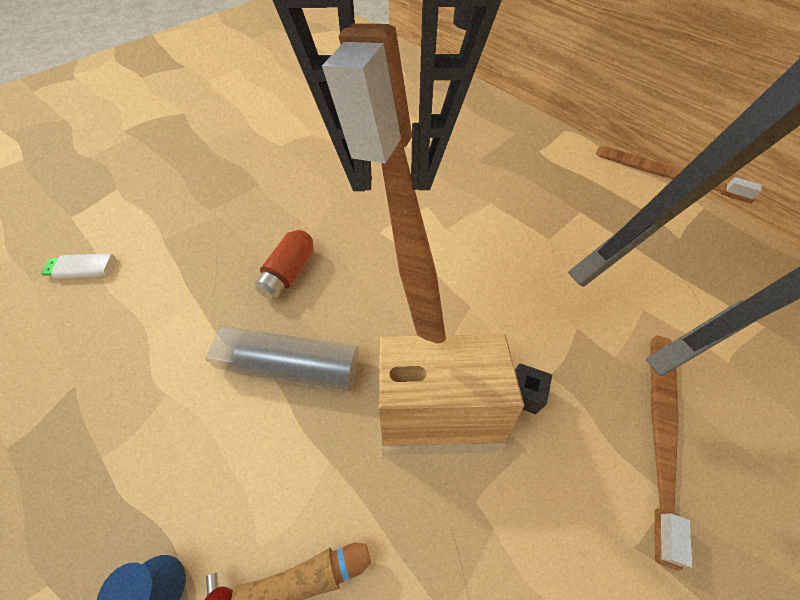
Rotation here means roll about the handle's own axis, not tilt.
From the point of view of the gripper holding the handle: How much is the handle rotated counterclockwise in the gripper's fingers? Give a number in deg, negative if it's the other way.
-26
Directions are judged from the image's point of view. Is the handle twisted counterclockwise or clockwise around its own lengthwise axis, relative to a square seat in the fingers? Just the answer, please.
clockwise
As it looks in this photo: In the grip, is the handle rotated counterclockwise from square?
no
